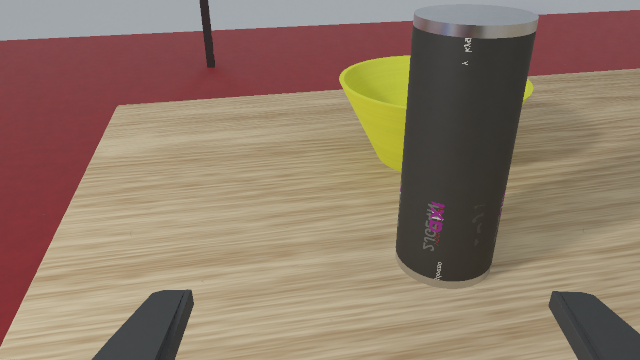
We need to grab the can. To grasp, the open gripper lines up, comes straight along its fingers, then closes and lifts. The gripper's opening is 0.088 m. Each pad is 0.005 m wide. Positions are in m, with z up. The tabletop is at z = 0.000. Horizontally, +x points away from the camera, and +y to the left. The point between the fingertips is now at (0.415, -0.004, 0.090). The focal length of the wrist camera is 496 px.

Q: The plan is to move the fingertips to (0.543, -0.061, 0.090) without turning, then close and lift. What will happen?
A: It's held firmly, and lifts cleanly.
